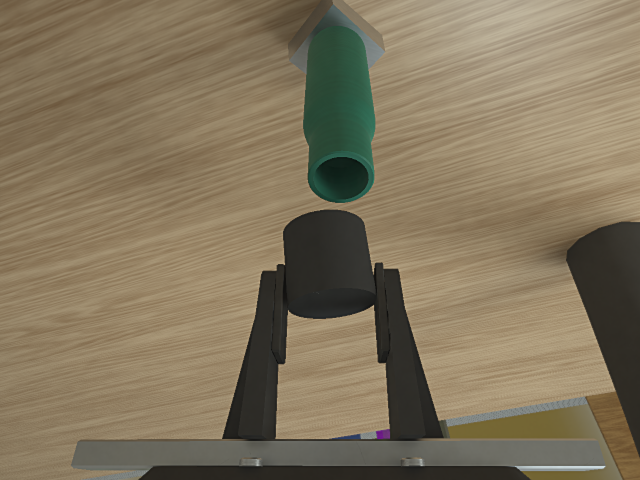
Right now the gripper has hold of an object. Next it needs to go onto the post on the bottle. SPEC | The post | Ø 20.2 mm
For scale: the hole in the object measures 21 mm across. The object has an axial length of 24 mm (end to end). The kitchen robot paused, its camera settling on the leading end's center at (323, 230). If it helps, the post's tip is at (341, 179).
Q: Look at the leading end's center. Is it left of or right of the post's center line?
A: Left

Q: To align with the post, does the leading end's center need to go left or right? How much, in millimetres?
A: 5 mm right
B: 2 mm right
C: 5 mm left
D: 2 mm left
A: A

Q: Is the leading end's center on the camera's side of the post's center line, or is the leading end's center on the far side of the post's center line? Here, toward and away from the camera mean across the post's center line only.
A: Far side

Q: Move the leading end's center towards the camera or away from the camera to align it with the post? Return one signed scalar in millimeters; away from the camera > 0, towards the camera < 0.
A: -12

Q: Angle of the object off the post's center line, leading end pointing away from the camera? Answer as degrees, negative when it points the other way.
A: -14.4

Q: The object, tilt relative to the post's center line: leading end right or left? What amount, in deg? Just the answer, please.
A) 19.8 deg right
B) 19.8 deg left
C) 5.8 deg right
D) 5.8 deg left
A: D

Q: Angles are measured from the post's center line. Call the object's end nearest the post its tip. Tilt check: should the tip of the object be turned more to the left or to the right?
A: right
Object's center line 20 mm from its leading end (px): (331, 292)
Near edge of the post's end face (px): (341, 152)
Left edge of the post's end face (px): (308, 179)
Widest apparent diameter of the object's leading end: 82 px
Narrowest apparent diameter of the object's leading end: 39 px
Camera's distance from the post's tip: 12.7 cm
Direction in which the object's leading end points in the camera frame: [-0.10, -0.88, 0.46]
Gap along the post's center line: 10 mm
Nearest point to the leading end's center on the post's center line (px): (341, 202)
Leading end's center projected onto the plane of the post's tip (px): (324, 207)
